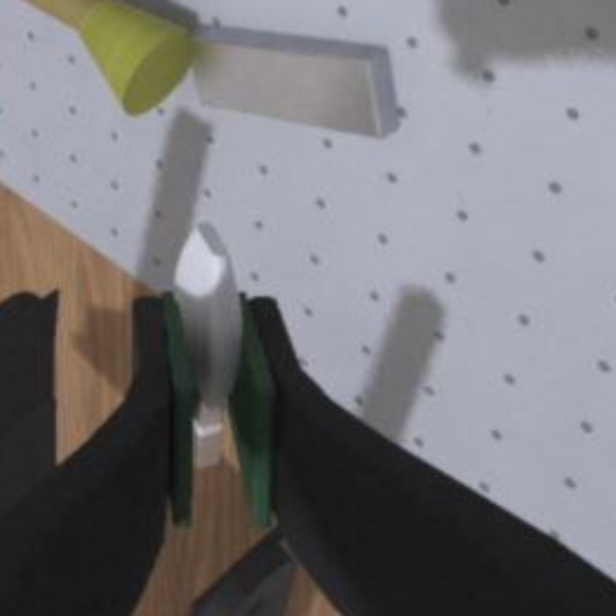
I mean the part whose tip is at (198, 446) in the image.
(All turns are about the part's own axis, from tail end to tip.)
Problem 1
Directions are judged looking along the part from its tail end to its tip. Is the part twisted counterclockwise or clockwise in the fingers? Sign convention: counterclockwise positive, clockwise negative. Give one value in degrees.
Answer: 18
